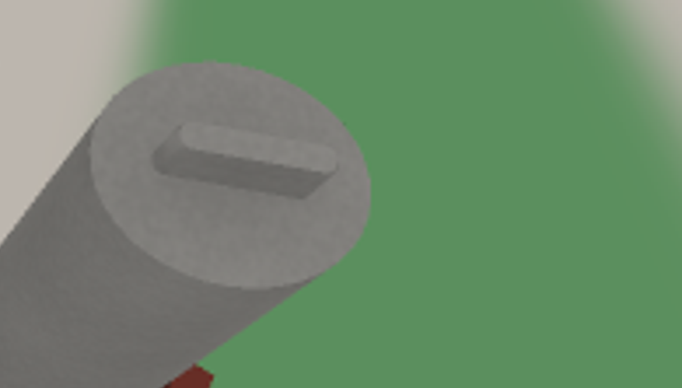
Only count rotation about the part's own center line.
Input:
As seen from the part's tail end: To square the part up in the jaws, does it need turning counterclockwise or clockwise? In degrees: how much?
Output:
counterclockwise, 18°

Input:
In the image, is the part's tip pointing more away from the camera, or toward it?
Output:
toward

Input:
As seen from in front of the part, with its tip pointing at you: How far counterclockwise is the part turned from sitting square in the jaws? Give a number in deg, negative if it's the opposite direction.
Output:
18

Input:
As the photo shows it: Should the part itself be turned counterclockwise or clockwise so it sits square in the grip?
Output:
clockwise
